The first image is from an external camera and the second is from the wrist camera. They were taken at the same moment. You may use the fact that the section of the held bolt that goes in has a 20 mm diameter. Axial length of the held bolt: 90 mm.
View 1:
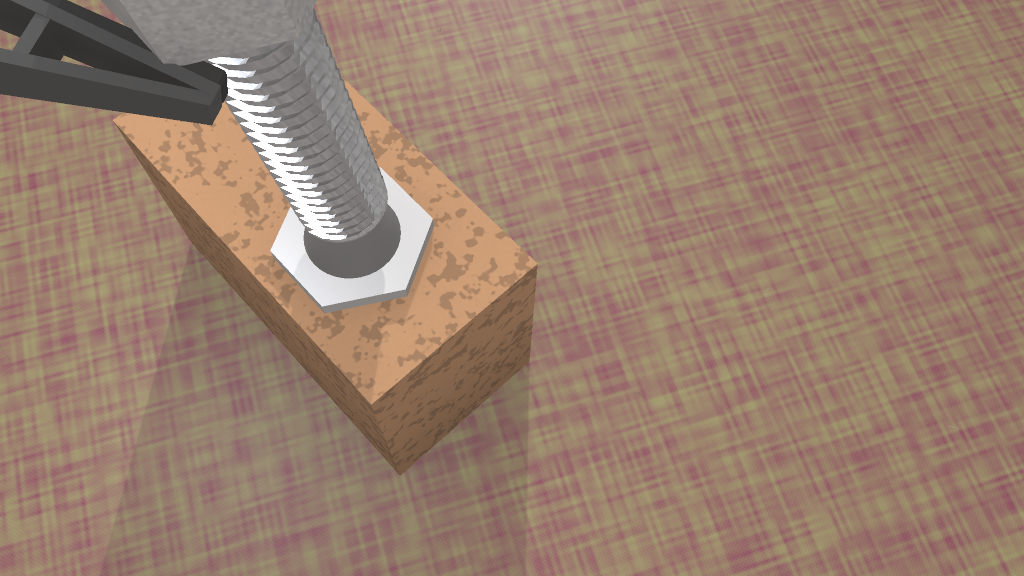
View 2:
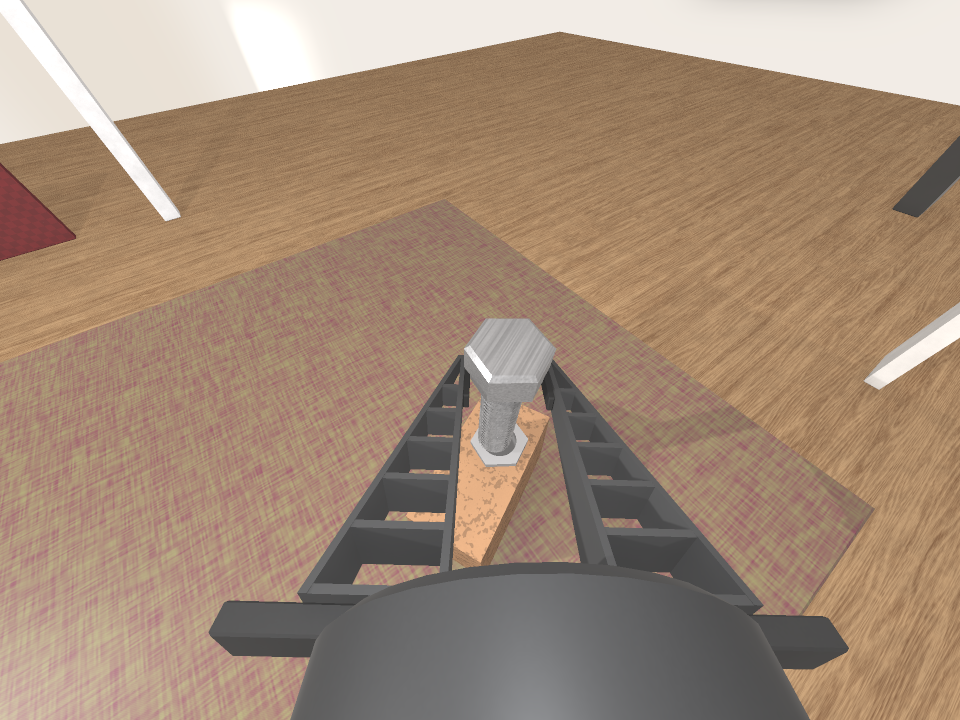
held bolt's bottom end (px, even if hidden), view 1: (343, 202)
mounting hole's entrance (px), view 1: (352, 234)
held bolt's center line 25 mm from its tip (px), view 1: (311, 141)
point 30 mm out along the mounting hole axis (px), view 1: (329, 160)
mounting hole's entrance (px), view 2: (499, 439)
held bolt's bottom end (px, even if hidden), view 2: (494, 437)
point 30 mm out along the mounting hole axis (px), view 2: (499, 415)
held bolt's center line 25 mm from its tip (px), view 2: (497, 418)
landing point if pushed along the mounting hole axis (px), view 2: (494, 443)
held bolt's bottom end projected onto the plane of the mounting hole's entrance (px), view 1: (348, 220)
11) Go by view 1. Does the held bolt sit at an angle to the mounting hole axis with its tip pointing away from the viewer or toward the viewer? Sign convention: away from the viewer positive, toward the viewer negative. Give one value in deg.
0.9
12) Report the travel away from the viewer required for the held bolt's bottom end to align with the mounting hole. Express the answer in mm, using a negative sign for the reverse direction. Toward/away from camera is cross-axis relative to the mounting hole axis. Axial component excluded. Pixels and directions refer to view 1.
-3.6
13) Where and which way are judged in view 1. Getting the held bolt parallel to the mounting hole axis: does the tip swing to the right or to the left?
left
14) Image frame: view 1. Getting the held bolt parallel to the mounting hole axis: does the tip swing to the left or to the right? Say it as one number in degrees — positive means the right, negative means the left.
-5.3
